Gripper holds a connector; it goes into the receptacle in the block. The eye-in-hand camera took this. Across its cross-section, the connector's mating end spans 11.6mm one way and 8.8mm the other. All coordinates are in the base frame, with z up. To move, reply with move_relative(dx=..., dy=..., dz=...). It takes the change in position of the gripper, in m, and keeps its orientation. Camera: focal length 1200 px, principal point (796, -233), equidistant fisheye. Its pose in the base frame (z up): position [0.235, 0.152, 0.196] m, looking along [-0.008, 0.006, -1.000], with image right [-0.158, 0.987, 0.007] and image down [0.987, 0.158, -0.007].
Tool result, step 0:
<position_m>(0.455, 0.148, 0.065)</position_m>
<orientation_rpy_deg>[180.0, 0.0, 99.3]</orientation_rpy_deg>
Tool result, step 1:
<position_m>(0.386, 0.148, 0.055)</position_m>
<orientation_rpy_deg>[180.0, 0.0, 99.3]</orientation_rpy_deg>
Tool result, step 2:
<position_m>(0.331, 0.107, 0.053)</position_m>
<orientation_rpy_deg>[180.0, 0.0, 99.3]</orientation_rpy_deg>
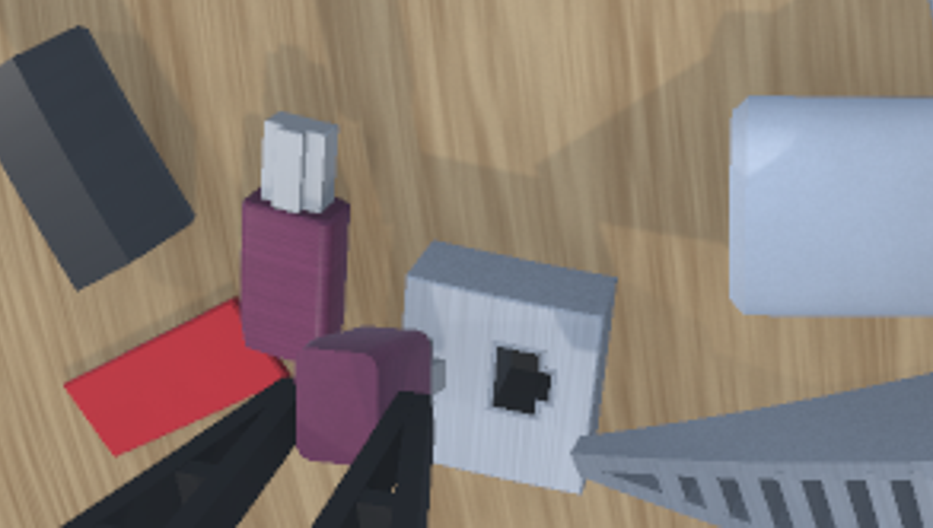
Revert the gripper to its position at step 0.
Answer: move_relative(dx=0.124, dy=0.041, dz=0.012)
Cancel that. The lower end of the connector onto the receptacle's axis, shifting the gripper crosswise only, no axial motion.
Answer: move_relative(dx=0.000, dy=0.017, dz=0.000)
